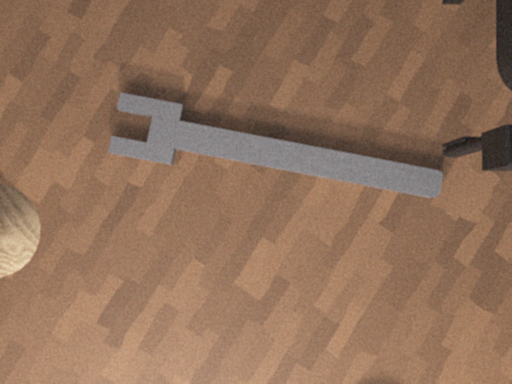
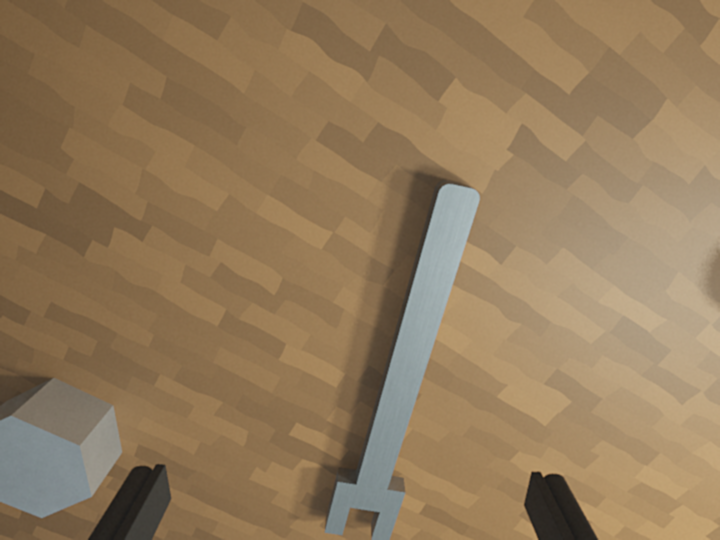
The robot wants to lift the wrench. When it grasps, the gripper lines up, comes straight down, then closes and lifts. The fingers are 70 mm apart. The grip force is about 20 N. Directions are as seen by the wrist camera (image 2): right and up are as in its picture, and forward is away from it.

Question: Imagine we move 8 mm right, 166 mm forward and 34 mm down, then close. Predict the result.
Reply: It's held firmly, and lifts cleanly.

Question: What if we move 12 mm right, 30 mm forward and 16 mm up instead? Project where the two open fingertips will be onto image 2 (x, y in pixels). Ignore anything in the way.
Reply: (264, 365) and (526, 371)

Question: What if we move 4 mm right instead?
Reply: (189, 480) and (545, 487)

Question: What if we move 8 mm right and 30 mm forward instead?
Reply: (250, 423) and (510, 428)

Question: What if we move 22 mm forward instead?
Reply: (209, 436) and (492, 442)

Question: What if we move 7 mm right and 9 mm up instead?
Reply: (203, 433) and (559, 440)

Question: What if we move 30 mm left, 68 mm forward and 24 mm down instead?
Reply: (171, 452) and (367, 455)

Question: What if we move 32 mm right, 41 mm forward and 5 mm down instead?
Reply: (342, 427) and (579, 432)
